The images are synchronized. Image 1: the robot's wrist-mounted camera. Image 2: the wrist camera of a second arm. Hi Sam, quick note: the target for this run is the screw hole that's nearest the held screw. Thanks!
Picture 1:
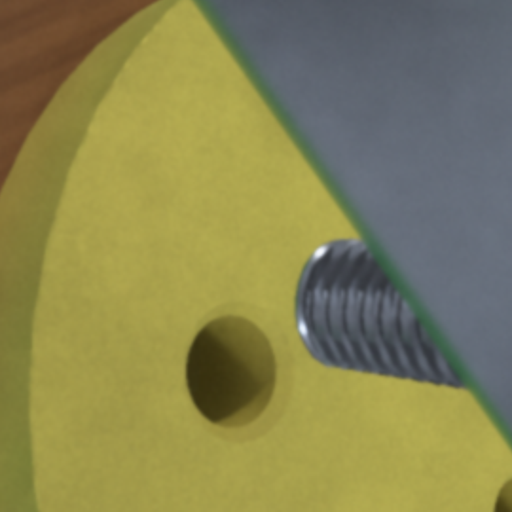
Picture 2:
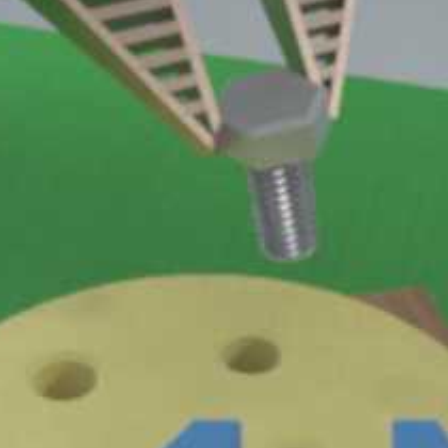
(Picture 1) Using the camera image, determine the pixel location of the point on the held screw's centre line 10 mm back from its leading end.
(402, 309)
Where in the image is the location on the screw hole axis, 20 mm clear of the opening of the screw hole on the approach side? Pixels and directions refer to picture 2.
(251, 291)
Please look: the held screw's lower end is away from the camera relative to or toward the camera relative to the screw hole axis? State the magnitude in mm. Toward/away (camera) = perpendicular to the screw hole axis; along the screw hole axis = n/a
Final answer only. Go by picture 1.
7.6 mm toward
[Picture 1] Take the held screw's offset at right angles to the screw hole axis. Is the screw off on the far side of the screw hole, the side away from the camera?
No
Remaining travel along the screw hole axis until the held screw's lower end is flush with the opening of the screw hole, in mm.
31.2 mm
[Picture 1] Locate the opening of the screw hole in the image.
(240, 371)
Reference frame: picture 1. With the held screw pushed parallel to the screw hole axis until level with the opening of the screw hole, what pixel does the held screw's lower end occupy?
(195, 312)
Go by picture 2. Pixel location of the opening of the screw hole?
(251, 349)
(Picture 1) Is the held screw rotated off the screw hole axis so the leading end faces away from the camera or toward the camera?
Toward
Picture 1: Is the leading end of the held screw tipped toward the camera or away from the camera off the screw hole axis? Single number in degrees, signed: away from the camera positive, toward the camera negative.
-6
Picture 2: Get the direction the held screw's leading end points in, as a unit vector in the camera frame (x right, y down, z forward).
[0.05, 0.65, 0.76]
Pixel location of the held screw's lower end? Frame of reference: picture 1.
(337, 302)
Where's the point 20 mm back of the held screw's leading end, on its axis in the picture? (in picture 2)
(280, 180)
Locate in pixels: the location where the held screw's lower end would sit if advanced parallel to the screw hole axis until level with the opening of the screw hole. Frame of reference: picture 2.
(286, 336)
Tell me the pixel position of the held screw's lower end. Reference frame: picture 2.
(289, 243)
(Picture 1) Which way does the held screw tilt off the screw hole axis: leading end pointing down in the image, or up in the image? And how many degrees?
7° up
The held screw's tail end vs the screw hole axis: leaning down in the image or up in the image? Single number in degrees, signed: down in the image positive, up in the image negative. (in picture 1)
+7
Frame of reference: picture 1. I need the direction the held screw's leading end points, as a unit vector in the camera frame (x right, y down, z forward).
[-0.63, 0.02, 0.78]
